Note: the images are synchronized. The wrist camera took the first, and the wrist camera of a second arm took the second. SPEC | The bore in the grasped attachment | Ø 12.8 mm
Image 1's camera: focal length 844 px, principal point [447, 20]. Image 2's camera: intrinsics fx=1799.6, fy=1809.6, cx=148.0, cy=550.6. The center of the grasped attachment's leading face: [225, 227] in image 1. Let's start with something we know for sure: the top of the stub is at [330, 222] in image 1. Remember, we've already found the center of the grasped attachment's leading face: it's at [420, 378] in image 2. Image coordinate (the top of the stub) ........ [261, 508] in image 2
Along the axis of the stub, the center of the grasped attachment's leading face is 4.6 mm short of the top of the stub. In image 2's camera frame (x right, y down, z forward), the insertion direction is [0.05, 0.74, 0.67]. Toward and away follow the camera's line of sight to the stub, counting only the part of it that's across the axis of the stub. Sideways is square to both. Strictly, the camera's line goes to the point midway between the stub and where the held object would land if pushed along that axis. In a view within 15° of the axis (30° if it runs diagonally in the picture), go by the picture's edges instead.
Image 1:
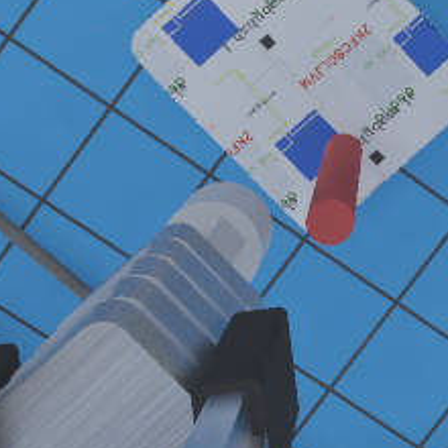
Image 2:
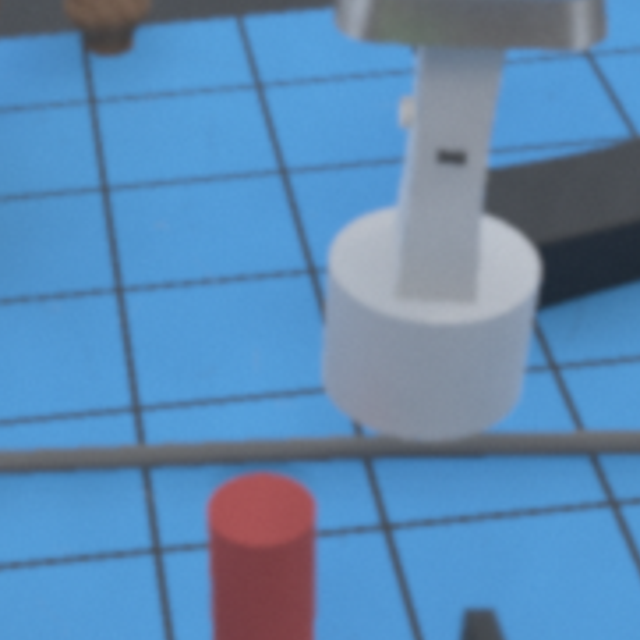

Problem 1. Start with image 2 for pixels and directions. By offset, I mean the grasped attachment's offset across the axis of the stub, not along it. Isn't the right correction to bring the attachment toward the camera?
Yes
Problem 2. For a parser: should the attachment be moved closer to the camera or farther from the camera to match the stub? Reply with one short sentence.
It should be moved closer to the camera.
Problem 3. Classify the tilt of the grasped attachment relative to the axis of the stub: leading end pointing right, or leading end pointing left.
left
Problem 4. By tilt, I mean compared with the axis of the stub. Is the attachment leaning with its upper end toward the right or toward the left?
Its upper end is leaning toward the right.
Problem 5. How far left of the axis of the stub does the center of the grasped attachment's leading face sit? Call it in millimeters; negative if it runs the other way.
-16.9
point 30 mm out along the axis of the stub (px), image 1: [320, 273]
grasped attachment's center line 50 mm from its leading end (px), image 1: [164, 320]
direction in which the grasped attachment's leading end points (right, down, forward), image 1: [-0.05, -0.08, 1.00]
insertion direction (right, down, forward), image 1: [-0.07, -0.12, 0.99]
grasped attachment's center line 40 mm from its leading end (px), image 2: [458, 46]
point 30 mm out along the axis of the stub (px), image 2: [258, 272]
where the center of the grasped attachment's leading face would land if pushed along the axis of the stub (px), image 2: [418, 411]
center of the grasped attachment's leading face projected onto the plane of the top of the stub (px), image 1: [229, 220]
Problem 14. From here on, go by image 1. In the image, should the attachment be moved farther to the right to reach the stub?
Yes
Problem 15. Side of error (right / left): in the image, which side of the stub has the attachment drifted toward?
Left
